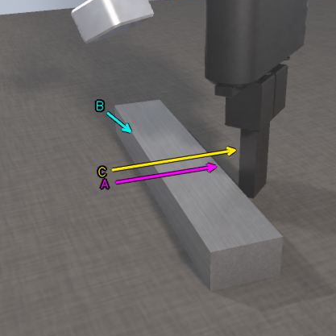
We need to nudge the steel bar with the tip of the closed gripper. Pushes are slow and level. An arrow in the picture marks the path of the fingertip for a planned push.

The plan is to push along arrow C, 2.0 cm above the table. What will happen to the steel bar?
It slides, and turns clockwise by about 35° (seen from above).
